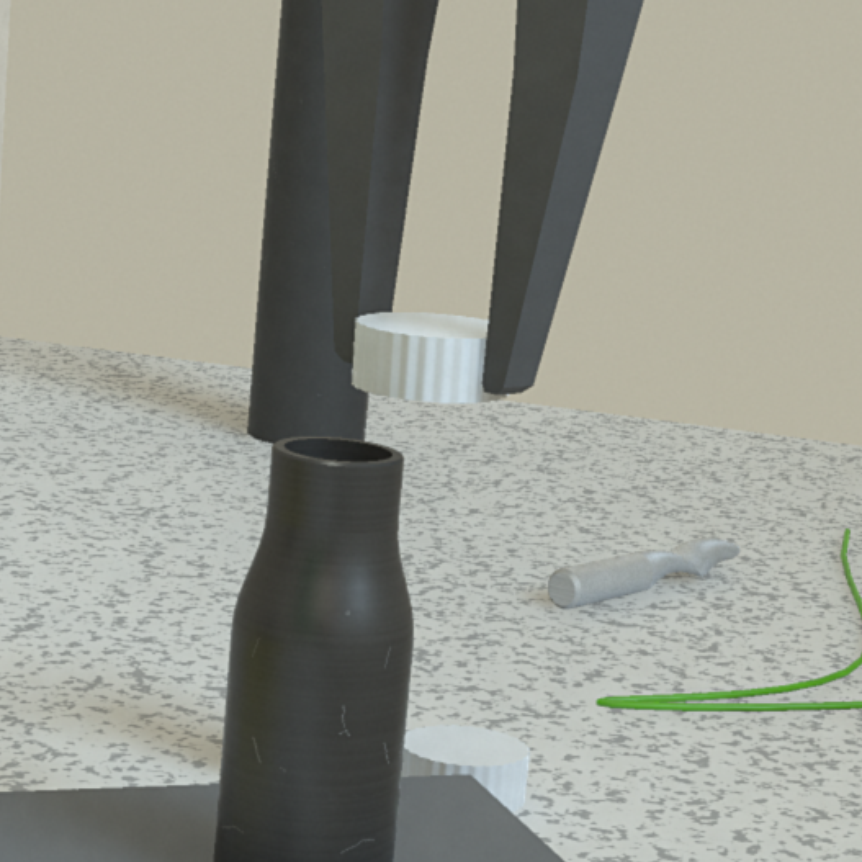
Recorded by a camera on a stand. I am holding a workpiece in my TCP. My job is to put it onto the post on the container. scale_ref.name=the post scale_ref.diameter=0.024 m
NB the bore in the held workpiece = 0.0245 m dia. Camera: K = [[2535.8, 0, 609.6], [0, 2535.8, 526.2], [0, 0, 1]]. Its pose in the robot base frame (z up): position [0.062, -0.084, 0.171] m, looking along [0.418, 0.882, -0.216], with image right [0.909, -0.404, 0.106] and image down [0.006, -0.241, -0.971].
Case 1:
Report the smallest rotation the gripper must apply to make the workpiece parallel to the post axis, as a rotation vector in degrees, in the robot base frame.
[0, 1, 0]
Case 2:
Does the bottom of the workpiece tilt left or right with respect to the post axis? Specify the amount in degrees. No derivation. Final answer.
1° right
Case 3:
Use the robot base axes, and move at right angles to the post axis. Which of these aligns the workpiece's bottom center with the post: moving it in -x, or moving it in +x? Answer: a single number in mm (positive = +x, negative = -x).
-20.4
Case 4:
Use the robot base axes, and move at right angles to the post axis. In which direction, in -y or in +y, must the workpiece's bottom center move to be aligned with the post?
-y
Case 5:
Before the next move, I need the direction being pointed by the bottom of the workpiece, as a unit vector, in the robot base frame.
[0.02, 0.00, -1.00]
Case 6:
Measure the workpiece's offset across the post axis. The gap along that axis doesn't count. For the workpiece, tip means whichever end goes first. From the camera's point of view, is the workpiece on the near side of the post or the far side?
The far side.
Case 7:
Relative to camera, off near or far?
Far
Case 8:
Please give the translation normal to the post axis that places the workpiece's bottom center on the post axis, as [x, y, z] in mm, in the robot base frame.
[-20.4, -9.7, 0.0]
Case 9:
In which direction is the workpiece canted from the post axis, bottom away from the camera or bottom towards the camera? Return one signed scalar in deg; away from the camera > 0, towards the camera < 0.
0
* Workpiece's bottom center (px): (430, 387)
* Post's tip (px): (338, 449)
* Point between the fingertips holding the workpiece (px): (431, 377)
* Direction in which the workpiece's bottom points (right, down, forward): [-0.08, 0.97, 0.22]
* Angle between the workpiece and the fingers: 4°
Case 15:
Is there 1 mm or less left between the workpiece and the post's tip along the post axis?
No
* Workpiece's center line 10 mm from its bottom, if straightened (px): (435, 335)
